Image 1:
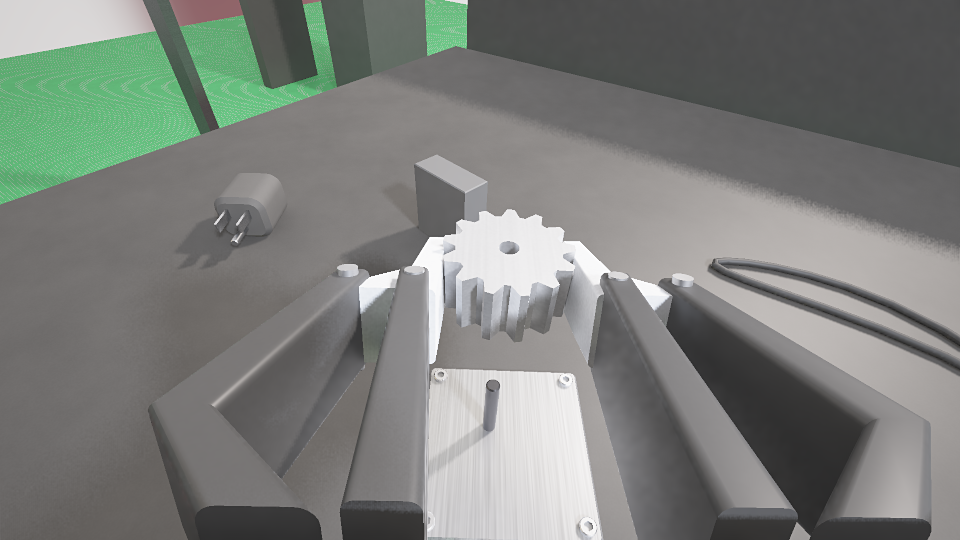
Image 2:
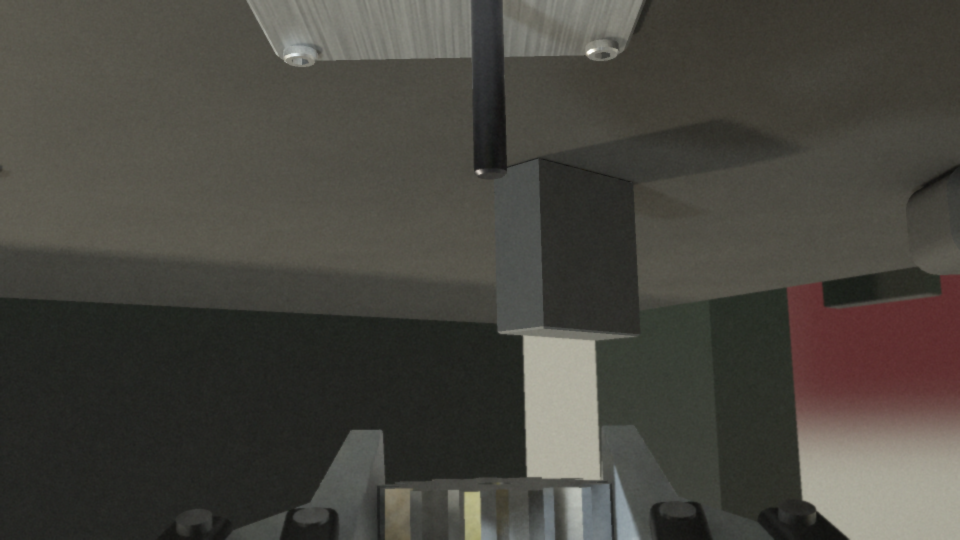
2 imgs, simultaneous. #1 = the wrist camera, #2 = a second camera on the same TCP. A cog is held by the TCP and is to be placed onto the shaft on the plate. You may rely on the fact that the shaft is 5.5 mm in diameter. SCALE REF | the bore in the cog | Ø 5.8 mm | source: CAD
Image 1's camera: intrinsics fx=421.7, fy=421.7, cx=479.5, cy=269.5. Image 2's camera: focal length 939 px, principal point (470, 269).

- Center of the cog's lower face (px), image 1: (504, 293)
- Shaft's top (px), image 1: (493, 384)
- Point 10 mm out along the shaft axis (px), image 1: (494, 369)
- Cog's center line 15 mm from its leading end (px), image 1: (508, 256)
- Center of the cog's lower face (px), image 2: (494, 483)
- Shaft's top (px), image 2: (490, 176)
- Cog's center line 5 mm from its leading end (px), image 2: (494, 516)
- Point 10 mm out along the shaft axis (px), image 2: (491, 235)
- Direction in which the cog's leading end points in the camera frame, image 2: [-0.02, -0.99, 0.17]
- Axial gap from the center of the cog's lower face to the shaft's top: 49.8 mm
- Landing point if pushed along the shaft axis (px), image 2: (487, 176)
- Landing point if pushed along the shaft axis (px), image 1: (494, 384)
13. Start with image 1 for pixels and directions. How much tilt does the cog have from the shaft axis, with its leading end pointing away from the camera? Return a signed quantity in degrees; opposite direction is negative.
0.1
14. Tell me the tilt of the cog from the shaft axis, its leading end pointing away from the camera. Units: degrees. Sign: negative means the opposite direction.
0.1
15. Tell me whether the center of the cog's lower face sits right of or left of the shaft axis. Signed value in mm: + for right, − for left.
0.5
